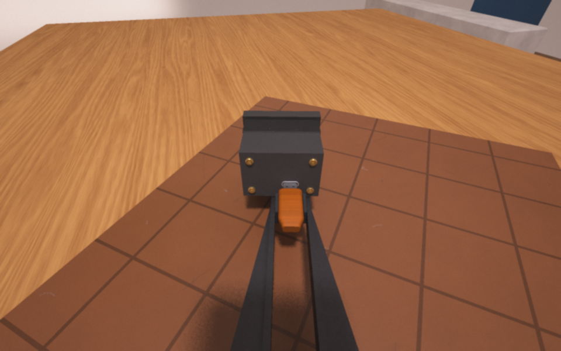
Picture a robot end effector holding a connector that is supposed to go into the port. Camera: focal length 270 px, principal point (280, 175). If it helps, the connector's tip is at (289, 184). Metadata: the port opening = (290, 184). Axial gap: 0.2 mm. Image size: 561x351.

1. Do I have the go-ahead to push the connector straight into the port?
Yes. It's lined up and straight, so slide it straight in.
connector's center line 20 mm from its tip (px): (290, 209)
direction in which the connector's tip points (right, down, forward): [0.01, -0.64, 0.77]
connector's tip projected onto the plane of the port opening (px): (289, 184)
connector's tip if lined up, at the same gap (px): (290, 184)
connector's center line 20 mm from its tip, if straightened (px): (290, 209)
